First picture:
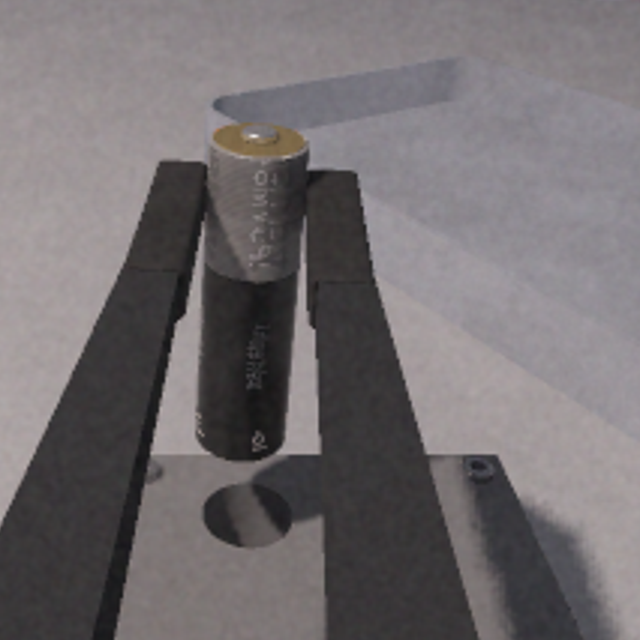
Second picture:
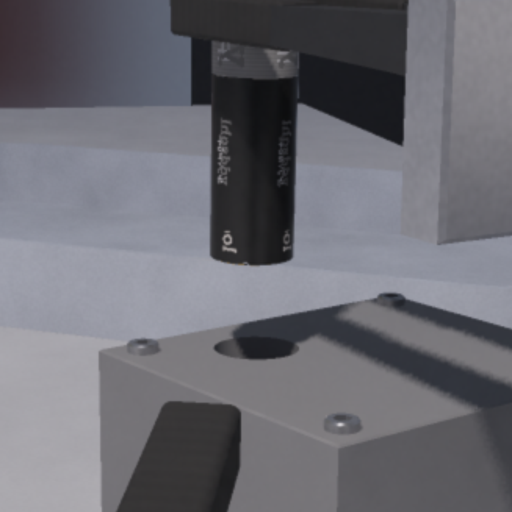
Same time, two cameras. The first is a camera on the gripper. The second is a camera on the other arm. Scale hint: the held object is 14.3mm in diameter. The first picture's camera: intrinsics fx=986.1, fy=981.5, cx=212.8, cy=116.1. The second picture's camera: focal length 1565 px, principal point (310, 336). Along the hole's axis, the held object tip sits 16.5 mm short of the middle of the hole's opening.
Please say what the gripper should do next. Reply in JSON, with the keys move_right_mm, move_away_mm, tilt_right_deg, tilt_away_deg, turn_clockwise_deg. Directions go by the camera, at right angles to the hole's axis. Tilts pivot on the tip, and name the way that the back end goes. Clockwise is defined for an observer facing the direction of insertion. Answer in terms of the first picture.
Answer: {"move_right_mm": 1.9, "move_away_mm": 1.1, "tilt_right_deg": -1, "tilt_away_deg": 0, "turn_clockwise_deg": 0}
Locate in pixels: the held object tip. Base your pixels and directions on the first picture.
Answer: (240, 434)
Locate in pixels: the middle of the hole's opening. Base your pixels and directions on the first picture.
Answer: (247, 514)
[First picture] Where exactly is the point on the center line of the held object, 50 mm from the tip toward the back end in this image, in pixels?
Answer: (259, 138)
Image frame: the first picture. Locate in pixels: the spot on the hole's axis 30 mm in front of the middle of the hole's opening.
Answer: (256, 357)
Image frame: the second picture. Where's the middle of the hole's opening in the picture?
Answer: (256, 347)
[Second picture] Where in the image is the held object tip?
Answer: (251, 257)
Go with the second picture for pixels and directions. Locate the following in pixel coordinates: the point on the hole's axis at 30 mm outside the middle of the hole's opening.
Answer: (258, 178)
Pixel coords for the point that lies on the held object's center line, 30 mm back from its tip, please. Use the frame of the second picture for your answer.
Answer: (255, 80)
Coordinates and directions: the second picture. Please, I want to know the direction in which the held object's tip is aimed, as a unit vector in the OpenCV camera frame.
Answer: [-0.03, 0.97, 0.26]
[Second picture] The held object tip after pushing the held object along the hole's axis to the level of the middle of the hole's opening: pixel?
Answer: (250, 350)
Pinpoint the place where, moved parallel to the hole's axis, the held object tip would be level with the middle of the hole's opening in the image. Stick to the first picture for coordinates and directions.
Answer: (235, 518)
